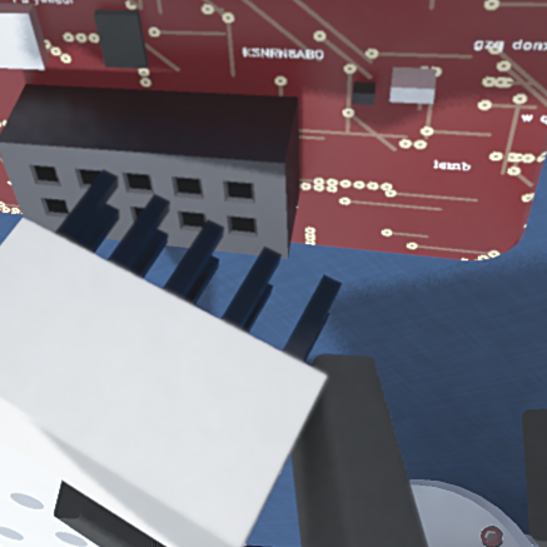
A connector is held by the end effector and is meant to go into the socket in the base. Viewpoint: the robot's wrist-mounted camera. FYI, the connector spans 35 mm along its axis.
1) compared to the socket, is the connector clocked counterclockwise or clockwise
clockwise
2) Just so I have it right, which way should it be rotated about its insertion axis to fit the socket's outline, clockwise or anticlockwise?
Anticlockwise
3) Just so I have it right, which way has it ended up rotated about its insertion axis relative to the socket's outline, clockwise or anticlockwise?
Clockwise
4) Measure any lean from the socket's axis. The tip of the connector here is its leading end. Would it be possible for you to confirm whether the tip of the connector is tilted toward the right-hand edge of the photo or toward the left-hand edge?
It is tilted toward the right-hand edge.
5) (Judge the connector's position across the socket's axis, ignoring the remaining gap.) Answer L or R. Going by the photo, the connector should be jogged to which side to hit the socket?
L
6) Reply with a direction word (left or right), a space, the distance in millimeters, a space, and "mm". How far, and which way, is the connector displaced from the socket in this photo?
right 11.8 mm
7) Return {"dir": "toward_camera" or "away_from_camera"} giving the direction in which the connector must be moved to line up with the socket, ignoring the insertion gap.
{"dir": "away_from_camera"}
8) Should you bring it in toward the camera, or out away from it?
Out away from it
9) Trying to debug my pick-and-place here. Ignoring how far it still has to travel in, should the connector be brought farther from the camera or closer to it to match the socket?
Farther
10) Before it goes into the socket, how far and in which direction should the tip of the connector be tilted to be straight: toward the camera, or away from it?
7° away from the camera
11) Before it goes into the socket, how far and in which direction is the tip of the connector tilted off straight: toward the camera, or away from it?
7° toward the camera
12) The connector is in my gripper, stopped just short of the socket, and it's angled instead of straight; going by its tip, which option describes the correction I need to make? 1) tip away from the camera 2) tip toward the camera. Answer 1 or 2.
1
